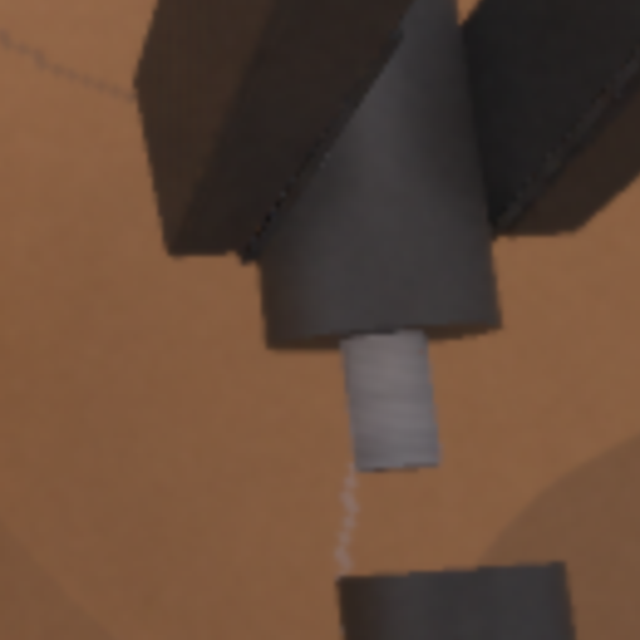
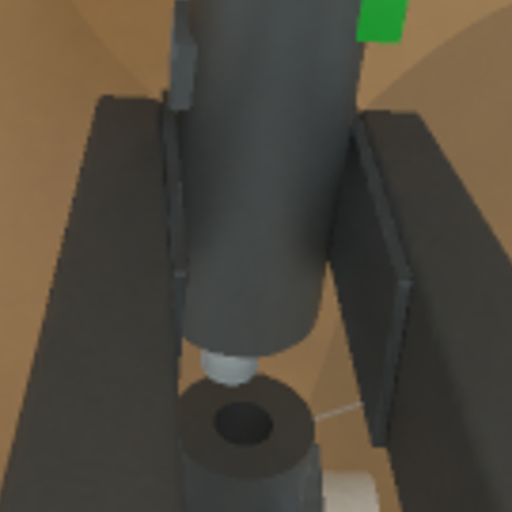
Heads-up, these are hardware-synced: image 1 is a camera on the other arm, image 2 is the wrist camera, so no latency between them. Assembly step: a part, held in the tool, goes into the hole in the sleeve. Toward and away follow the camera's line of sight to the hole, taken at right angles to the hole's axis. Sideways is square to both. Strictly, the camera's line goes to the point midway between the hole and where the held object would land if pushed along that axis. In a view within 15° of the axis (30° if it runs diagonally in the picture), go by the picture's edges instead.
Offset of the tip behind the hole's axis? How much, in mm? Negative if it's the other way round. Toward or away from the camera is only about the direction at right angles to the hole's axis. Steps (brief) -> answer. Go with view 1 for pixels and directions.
View 1: tip at [398, 468], hole at [448, 569]
View 2: tip at [229, 364], hole at [243, 423]
Let g be the gap along the axis, d the offset away from view 1's camera, and s the offset to the right in view 1
s ≈ -1.7 mm
In view 1 it looks 5.0 mm out along the axis: 1.0 g = 5.0
In view 2 it looks 3.9 mm out along the axis: 0.66 g + 0.73 d - 0.15 s = 3.9
Solving: g = 5.0 mm, d = 0.5 mm
So: 0.5
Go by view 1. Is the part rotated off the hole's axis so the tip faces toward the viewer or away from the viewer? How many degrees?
1 deg toward
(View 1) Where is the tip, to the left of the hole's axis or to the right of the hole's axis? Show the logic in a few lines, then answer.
Tip at [398, 468], hole at [448, 569]
Gap along the axis ≈ 5.0 mm
Pushed straight in, it lands at [411, 572]
Its miss has a component of 37.4 px to the left
Scale that way ≈ 22.44 px/mm
Offset = 37.4 / 22.44 = 1.7 mm
So: left
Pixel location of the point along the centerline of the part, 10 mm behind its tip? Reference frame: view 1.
[373, 263]
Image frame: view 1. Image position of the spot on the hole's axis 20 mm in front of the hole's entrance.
[395, 157]
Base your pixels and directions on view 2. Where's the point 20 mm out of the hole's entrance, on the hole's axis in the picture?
[272, 213]
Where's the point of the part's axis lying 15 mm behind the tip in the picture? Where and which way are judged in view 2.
[252, 200]
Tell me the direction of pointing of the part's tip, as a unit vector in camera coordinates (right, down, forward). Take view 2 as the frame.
[-0.08, 0.67, 0.73]
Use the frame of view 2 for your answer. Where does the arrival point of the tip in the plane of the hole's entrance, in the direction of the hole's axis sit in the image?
[223, 412]
